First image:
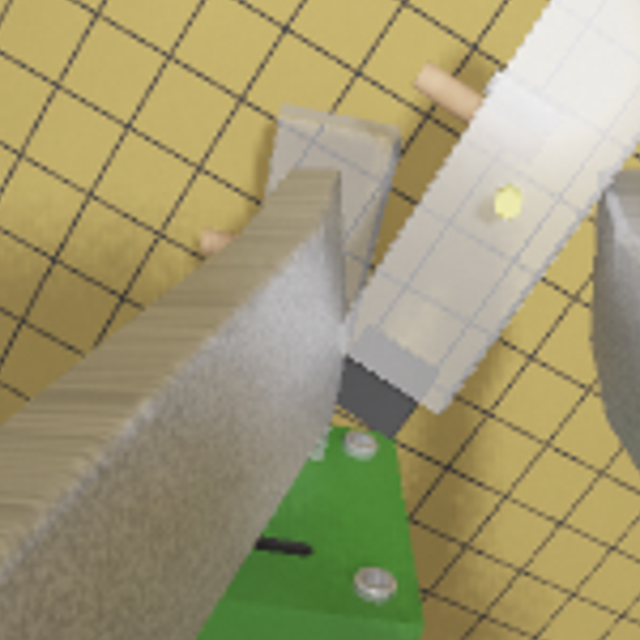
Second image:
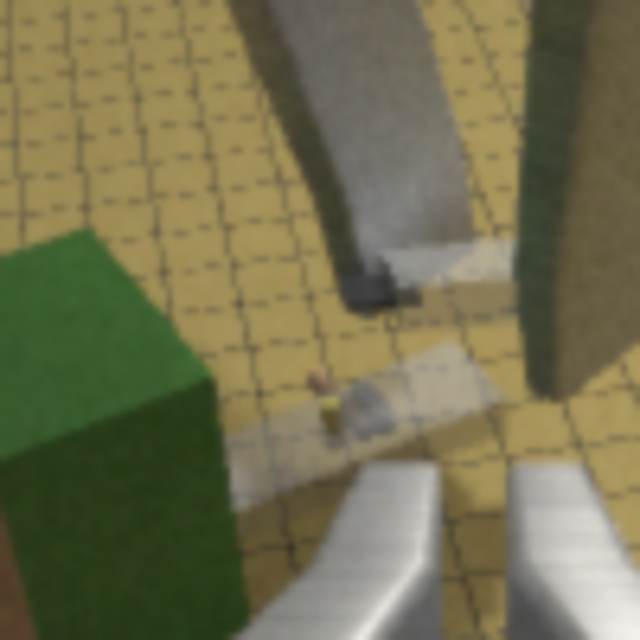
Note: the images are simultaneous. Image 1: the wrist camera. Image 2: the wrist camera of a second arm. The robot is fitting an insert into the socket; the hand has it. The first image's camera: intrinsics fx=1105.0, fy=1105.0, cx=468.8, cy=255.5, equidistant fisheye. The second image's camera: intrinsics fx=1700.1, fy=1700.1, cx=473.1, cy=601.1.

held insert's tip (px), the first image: x=357, y=416
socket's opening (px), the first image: x=271, y=544
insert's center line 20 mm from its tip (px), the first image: x=462, y=263
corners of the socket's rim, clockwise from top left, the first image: x=233, y=534, x=308, y=545, x=309, y=554, x=232, y=543
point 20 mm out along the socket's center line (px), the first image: x=300, y=402
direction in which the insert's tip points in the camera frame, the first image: [-0.56, 0.81, 0.19]
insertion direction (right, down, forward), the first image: [-0.24, 0.91, 0.33]
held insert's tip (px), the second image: x=342, y=295
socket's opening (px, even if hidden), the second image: x=160, y=370
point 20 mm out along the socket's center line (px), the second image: x=304, y=315
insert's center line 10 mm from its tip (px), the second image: x=422, y=288
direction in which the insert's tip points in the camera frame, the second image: [-0.98, 0.12, -0.18]
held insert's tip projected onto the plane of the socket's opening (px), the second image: x=174, y=359
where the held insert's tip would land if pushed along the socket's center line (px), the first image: x=319, y=580

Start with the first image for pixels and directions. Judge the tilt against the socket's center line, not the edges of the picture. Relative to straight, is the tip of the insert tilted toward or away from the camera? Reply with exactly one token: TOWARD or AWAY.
TOWARD

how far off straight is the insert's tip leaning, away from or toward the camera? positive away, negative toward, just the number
-6°

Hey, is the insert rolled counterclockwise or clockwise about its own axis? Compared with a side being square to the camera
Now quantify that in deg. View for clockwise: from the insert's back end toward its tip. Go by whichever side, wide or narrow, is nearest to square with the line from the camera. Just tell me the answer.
counterclockwise, 3 deg

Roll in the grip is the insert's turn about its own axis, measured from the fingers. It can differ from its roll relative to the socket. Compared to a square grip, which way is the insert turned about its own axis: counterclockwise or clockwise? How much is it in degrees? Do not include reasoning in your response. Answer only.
clockwise, 4 deg

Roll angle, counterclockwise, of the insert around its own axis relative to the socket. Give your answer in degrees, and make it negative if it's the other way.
-16

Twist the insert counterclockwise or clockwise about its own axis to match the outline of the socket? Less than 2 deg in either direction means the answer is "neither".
counterclockwise

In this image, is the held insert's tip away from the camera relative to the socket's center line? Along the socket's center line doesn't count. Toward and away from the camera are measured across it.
no

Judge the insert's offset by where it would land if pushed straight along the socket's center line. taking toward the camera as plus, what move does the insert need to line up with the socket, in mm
-4.9 mm

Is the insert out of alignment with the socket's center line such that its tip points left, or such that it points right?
left

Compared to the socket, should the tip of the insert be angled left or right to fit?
Right.

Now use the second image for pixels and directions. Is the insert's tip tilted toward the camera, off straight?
No.

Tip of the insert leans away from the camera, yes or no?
Yes
